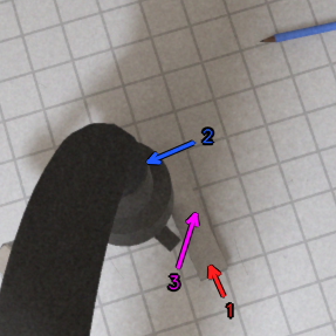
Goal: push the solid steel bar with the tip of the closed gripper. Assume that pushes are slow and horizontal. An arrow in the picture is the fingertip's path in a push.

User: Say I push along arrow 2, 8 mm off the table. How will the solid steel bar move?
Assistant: It slides, and turns counterclockwise by about 25° (seen from above).
